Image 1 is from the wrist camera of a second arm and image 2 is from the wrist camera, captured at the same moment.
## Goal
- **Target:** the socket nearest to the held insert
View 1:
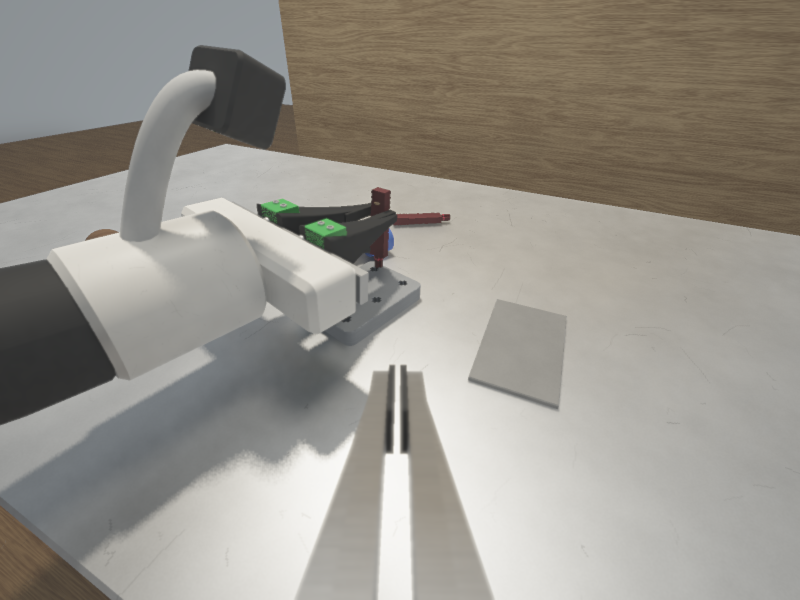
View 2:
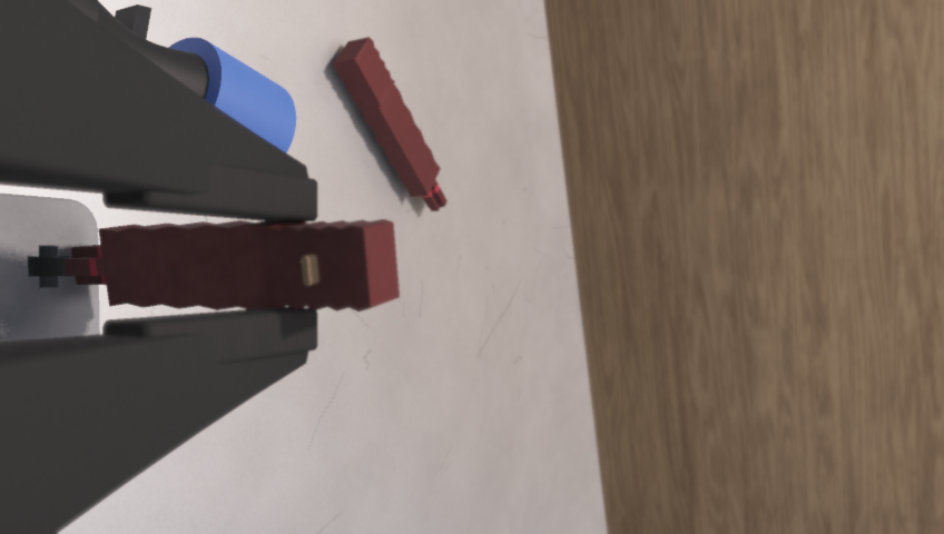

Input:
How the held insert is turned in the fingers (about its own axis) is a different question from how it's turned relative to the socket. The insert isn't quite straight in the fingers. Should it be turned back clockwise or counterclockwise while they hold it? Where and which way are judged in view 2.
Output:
It should be turned back clockwise, 9.0 degrees.
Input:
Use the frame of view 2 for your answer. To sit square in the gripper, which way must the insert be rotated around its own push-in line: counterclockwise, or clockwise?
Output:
It must be rotated clockwise, by 9.0 degrees.
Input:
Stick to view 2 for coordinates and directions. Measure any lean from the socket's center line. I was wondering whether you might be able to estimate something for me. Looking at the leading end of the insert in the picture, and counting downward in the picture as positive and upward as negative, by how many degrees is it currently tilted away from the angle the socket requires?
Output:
-1.6°
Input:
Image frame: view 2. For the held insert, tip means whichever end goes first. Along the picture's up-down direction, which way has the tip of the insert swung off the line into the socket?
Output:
Upward
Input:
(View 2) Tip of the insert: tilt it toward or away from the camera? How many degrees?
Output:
Away, 2.1°
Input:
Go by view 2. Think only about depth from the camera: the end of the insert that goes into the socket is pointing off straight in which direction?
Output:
Toward the camera
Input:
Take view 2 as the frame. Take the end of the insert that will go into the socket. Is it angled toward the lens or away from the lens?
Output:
Toward the lens
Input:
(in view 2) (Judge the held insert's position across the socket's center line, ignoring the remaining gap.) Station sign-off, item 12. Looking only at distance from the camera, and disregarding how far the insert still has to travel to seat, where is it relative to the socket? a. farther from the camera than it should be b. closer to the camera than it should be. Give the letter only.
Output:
a
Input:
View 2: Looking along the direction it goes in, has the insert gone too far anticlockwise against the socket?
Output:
Yes
